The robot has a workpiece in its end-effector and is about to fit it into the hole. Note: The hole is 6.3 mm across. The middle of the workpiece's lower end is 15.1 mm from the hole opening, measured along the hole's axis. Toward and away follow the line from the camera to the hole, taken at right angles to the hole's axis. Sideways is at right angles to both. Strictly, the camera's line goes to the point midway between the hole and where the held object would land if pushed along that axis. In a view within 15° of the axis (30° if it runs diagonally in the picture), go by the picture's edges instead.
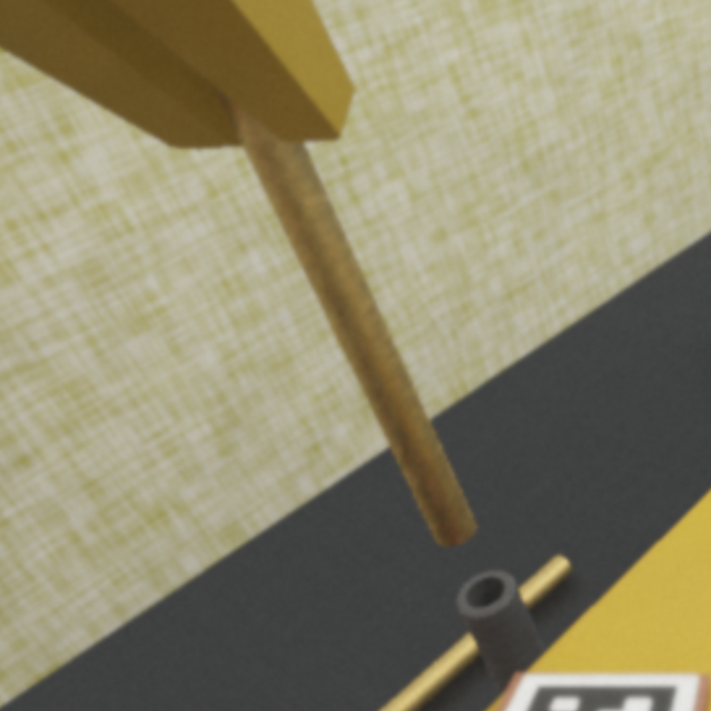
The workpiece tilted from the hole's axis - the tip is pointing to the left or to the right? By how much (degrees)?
0 degrees
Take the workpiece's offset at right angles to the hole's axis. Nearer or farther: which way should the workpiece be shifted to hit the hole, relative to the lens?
Farther
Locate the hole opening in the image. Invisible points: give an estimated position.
(485, 592)
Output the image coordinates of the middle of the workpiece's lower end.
(456, 531)
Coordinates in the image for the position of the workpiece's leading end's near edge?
(461, 543)
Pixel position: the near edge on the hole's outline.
(491, 604)
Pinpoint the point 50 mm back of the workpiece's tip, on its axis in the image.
(321, 245)
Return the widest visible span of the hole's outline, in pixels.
42 px
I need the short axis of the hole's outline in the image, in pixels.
27 px
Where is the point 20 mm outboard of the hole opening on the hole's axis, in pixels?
(444, 504)
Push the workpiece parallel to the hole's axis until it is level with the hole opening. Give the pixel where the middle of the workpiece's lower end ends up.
(487, 597)
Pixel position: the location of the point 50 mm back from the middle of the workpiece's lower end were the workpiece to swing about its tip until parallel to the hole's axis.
(321, 245)
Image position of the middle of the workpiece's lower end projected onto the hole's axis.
(454, 526)
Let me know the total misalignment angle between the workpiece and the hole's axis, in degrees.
0 degrees
